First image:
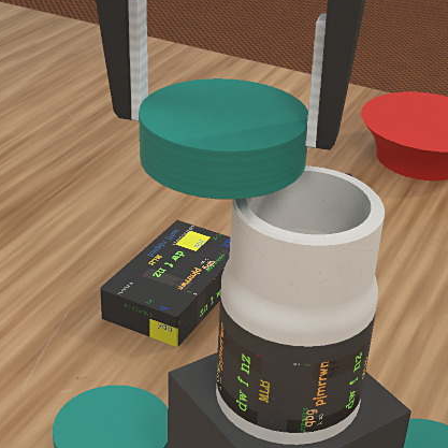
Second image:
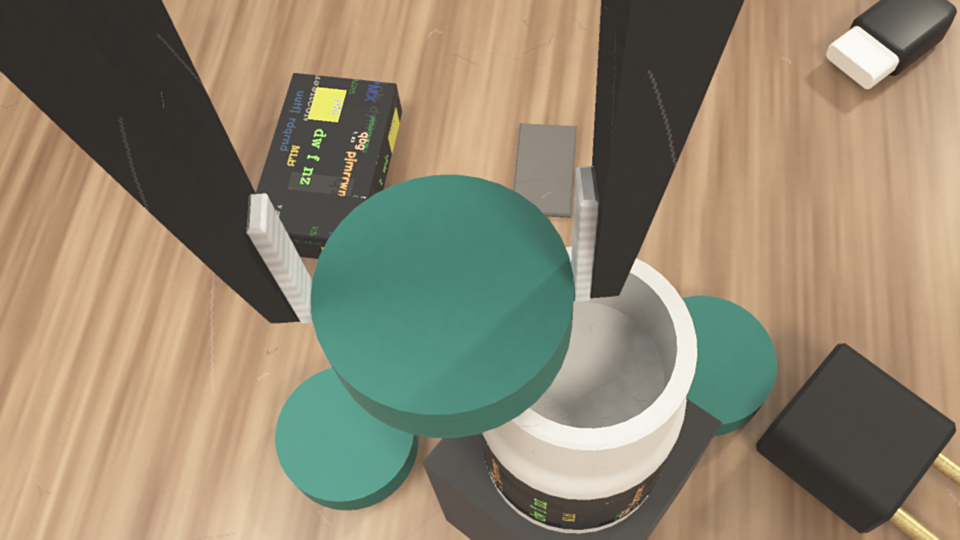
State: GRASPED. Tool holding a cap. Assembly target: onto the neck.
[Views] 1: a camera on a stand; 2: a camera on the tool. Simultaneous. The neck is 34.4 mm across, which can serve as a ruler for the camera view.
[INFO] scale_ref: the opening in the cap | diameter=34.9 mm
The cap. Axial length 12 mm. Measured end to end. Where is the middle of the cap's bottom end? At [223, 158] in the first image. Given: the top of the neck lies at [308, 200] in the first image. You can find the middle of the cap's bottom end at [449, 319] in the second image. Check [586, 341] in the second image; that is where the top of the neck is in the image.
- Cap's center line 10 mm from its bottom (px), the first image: [224, 118]
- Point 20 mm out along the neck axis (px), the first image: [317, 119]
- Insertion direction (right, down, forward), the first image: [-0.07, 0.83, 0.55]
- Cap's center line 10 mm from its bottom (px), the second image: [442, 291]
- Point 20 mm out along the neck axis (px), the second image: [593, 286]
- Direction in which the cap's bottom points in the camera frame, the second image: [0.07, 0.44, 0.90]
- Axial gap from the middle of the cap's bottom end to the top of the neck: 5.3 mm
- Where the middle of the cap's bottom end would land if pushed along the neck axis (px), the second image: [451, 332]
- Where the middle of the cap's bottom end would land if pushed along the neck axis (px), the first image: [222, 178]

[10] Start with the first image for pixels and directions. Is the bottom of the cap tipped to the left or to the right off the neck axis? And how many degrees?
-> 1° right

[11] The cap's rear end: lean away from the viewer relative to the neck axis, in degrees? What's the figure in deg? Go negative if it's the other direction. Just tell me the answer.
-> 0

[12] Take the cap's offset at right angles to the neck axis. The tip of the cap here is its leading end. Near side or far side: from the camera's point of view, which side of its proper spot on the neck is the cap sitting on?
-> Far side

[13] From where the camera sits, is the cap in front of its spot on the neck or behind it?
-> behind

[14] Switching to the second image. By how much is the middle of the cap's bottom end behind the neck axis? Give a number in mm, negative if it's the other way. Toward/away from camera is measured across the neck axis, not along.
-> +2.4

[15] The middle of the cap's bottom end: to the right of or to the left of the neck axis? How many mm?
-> 21.1 mm left

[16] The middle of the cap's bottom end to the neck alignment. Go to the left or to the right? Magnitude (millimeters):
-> 21.1 mm right
